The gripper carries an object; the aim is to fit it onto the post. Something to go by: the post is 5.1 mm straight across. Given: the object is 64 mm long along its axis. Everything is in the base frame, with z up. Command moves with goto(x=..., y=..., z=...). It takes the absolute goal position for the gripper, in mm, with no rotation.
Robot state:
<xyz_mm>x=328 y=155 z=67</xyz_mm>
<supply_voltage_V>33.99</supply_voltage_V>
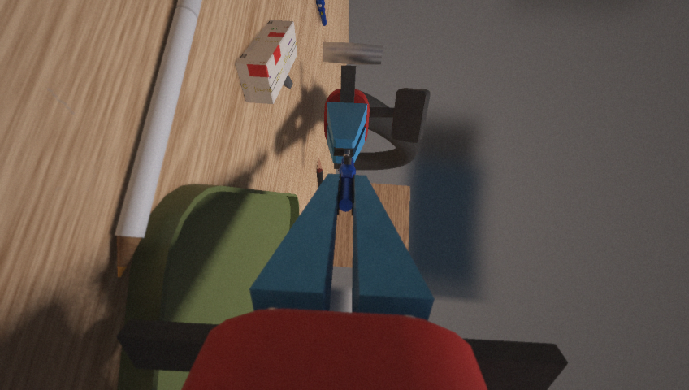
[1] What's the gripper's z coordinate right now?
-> 67 mm
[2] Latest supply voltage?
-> 33.99 V
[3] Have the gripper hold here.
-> goto(x=328, y=155, z=67)
